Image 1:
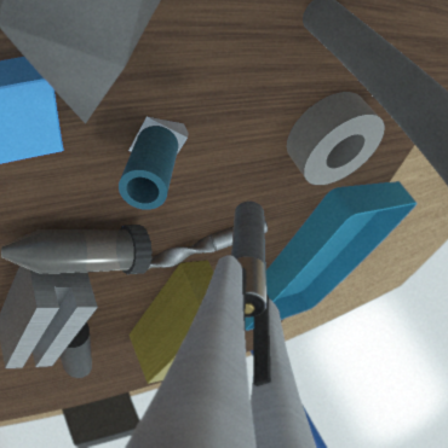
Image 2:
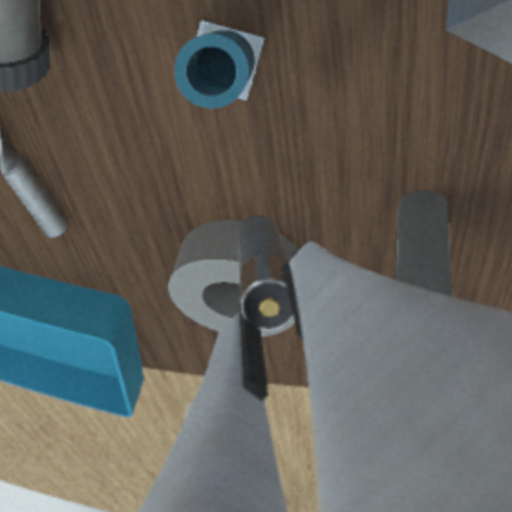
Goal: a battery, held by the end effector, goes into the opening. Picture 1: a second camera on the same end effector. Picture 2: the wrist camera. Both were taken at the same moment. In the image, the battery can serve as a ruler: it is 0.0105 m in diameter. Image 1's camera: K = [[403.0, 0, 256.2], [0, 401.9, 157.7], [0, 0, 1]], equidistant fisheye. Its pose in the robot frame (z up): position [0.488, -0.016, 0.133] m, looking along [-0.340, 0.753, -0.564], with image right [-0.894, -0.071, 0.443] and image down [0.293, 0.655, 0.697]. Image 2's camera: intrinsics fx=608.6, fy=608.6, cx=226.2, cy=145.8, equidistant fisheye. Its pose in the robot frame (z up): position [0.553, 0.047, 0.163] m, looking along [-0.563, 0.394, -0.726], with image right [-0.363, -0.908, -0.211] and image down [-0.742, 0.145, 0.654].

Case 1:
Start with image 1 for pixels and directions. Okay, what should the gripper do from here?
Tilt the battery's rear end 3 deg right and 6 deg away from the camera, pivoting on its tip. Move the battery 40.6 mm left and 9.5 mm away from the camera. Then push it straight in.
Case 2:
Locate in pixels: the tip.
[249, 212]
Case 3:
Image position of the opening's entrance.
[142, 190]
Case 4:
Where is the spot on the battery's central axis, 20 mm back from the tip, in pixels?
[248, 249]
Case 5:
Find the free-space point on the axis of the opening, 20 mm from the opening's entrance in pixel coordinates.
[132, 225]
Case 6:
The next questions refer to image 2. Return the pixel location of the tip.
[257, 234]
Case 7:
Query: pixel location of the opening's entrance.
[211, 71]
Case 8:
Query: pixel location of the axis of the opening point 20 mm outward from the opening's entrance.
[201, 80]
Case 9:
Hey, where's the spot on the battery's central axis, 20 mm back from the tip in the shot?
[262, 261]
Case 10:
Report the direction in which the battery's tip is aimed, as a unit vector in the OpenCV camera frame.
[0.00, -0.16, 0.99]
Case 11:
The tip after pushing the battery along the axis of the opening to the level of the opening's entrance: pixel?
[260, 215]
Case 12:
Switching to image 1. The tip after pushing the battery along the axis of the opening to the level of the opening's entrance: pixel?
[248, 187]
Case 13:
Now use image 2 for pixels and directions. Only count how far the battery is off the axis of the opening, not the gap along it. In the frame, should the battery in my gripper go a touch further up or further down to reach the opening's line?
up
